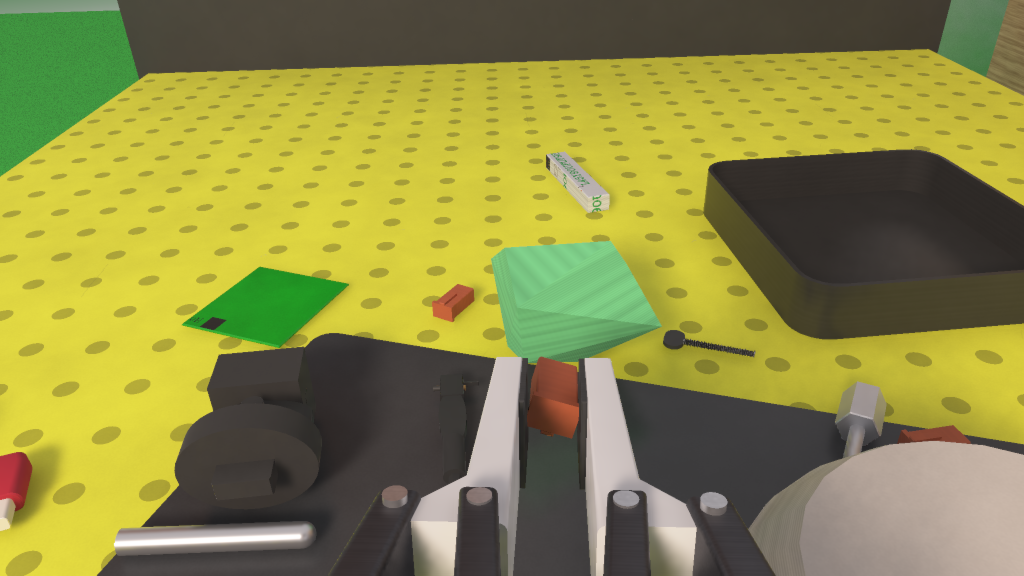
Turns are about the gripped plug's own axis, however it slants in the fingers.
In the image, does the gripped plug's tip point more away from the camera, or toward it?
Away
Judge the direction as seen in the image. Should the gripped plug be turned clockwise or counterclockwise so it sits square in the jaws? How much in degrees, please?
Counterclockwise, 16°
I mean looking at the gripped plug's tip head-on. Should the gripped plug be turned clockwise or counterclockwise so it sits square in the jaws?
Clockwise
